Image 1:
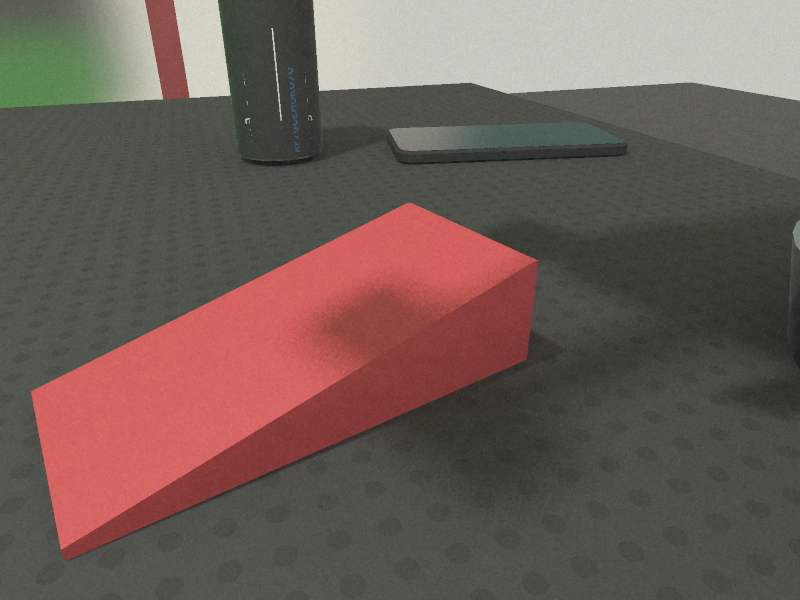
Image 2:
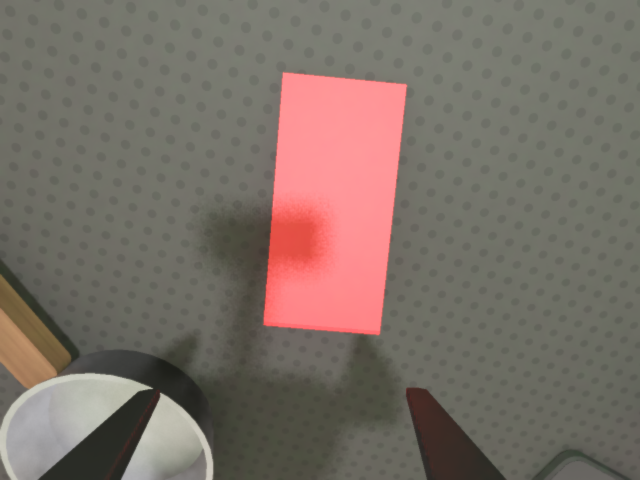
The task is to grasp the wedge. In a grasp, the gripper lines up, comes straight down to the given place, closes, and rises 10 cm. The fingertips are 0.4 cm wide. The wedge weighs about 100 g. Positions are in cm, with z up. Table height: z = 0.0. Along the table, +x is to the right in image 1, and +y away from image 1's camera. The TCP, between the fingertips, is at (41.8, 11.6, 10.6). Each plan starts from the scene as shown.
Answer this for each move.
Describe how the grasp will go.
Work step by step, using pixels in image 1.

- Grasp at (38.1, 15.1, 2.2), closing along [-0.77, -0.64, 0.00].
Open fingertips: (193, 276) and (407, 215)
Their height above the table: 2.2 cm
Way in: clear.
Between the pads: nothing. They close 0.4 cm to the side of it.
Answer: The fingers miss it, and close on air.

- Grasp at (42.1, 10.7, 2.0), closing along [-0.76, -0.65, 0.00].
Open fingertips: (318, 372) and (543, 271)
Their height above the table: 2.0 cm
Way in: clear.
The fingers overlap it by 1.1 cm from their tips.
They meet a corner or a slope.
That's too steep for friction to hold.
Answer: It slips out of the fingers as they lift.
